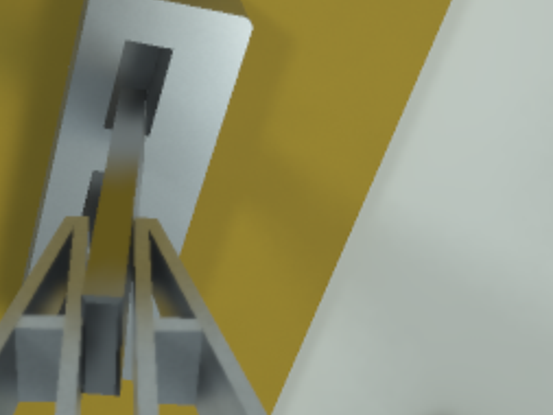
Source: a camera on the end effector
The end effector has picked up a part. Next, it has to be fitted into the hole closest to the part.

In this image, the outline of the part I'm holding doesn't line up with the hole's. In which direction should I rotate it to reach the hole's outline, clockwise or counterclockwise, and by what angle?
Clockwise, 11.2°.

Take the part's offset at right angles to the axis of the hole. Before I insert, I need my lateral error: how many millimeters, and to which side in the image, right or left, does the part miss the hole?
1.6 mm, left

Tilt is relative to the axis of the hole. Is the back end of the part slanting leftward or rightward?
It slants leftward.

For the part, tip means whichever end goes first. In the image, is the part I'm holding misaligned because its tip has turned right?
Yes

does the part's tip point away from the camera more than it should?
yes

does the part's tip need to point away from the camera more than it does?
no

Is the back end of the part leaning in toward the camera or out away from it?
toward

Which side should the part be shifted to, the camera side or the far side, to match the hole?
The camera side, 5.7 mm.
